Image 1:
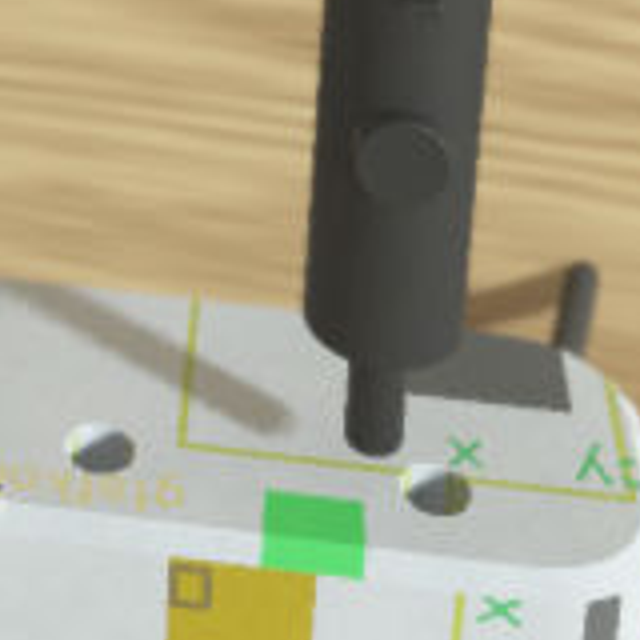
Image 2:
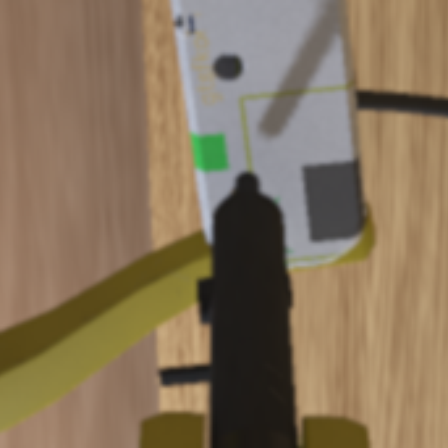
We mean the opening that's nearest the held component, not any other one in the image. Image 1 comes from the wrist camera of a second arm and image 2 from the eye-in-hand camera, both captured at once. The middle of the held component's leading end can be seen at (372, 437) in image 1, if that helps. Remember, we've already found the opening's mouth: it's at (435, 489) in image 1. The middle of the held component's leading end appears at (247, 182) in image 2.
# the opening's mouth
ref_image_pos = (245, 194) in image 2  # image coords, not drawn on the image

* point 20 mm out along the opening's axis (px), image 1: (461, 199)
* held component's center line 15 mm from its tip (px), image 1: (389, 222)
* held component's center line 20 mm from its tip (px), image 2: (249, 281)
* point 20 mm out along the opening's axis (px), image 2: (247, 293)
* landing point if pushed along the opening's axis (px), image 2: (246, 170)
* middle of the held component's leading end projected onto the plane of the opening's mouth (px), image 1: (370, 473)

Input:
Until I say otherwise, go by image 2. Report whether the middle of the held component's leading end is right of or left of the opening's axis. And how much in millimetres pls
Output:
0 mm

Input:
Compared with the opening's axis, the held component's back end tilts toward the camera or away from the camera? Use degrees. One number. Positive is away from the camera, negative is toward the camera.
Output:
0.0

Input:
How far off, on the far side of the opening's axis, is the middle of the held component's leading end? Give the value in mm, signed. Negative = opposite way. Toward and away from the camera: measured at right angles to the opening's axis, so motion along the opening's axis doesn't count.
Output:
-4

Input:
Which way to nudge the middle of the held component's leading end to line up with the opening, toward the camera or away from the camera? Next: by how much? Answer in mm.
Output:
4 mm away
